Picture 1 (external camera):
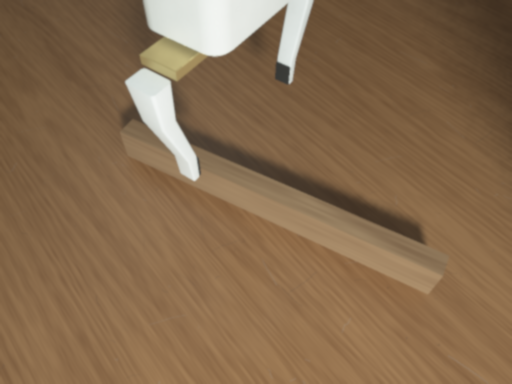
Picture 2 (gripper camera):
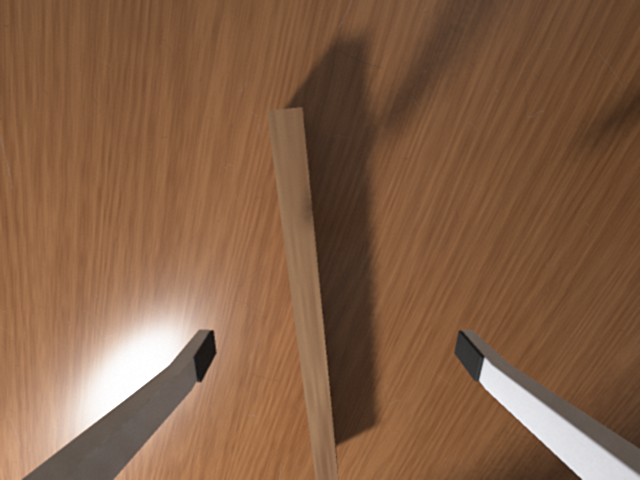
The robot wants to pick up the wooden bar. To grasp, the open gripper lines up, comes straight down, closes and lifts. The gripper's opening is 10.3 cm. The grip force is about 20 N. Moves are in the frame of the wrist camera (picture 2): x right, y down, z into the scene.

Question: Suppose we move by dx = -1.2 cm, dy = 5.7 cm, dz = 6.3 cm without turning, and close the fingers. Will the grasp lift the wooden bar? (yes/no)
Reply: yes
